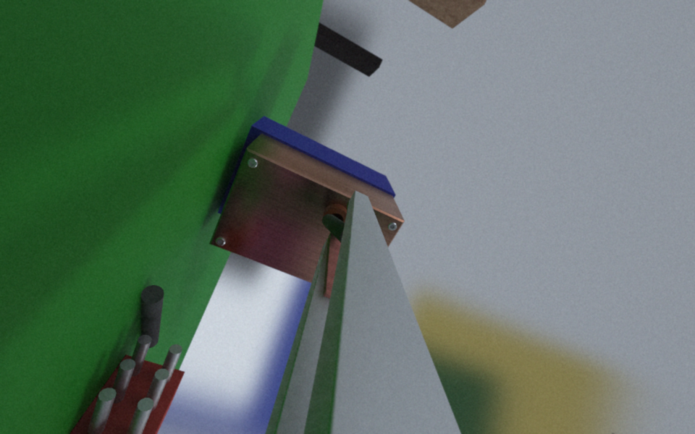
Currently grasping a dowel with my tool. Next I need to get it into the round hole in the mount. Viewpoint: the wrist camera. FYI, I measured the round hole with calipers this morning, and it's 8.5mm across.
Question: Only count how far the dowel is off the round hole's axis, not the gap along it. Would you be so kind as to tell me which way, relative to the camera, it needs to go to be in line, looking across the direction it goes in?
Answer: Away from the camera
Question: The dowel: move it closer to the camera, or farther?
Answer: Farther
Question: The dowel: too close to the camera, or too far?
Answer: Too close
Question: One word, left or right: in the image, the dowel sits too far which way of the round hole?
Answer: left
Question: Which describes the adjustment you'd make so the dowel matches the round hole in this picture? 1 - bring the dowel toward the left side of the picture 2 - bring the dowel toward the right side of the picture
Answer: 2
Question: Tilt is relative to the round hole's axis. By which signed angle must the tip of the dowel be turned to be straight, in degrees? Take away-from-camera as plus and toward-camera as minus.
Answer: -18°
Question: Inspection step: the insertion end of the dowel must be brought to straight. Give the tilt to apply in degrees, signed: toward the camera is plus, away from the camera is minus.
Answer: 18°
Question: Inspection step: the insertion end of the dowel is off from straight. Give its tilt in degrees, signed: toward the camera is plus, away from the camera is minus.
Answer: -18°
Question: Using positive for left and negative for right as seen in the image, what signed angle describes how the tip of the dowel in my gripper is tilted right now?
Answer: 9°
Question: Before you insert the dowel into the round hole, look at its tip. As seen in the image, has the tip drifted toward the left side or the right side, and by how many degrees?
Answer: The left side, 9 degrees
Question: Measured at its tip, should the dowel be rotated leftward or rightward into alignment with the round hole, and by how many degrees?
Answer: Rightward, 9°
